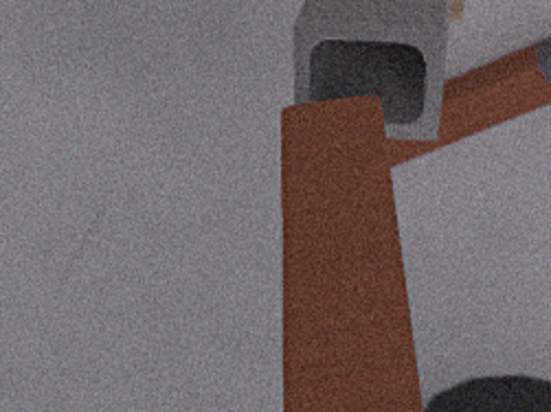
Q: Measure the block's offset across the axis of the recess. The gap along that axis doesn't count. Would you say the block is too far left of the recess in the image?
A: Yes
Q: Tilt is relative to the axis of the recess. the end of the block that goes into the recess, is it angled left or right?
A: left
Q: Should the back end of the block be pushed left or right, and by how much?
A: Left, 15°
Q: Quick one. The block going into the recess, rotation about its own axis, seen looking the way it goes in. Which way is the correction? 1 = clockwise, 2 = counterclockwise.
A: 1
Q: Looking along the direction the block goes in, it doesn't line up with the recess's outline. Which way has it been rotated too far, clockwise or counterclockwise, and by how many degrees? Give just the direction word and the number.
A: counterclockwise 4
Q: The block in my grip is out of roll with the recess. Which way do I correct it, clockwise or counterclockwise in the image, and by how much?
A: Clockwise, by 4°.
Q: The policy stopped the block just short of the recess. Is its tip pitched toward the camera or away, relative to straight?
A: Its tip is pitched toward the camera.
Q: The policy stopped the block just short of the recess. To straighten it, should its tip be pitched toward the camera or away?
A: Its tip should be pitched away from the camera.
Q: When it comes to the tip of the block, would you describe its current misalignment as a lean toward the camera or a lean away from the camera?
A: Toward
